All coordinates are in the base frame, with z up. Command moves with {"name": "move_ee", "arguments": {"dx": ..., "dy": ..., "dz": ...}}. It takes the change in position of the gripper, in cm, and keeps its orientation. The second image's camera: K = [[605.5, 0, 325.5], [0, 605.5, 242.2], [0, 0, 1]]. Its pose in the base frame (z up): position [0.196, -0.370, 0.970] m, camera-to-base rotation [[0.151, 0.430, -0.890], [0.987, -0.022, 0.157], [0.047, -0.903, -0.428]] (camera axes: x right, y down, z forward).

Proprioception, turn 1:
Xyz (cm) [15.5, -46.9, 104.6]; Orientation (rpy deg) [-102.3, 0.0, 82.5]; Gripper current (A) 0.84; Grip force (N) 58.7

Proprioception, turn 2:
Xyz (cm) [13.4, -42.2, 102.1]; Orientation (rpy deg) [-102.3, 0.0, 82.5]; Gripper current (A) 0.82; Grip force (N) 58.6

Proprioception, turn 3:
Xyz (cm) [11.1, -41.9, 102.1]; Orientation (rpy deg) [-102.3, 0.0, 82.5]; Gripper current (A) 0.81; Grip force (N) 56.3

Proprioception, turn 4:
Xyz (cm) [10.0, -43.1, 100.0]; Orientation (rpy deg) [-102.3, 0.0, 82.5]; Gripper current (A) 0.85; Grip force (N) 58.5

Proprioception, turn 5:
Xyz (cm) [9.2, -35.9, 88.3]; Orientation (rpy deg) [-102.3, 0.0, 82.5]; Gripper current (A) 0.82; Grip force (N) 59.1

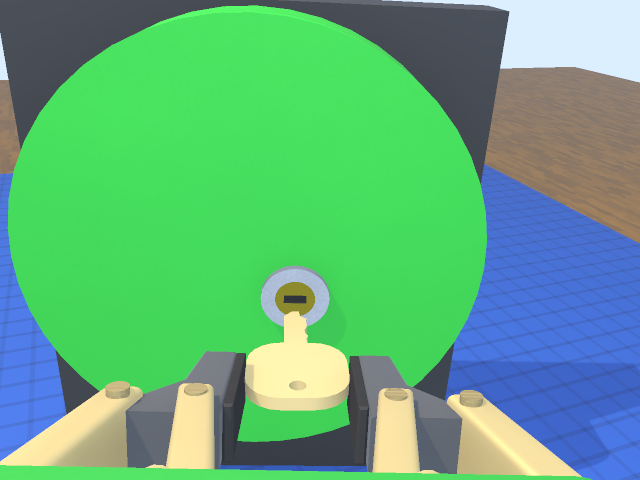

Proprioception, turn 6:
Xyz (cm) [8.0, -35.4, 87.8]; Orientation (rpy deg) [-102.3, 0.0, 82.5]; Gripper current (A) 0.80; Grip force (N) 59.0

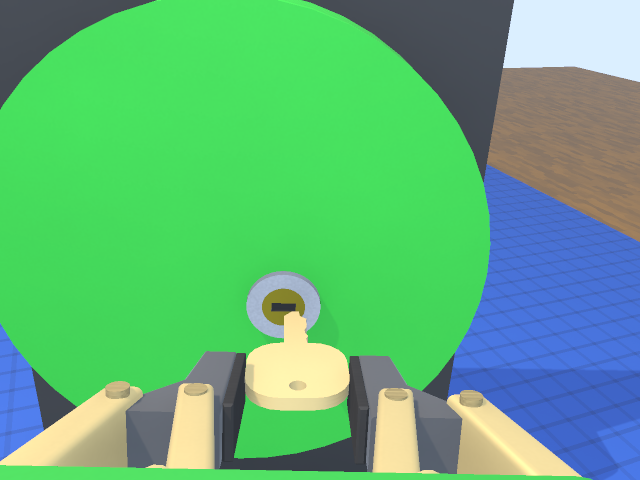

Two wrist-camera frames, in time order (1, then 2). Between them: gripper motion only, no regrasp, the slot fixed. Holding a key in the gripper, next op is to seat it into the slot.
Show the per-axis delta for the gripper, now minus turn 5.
[-1.2, 0.5, -0.5]
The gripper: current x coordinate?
8.0 cm
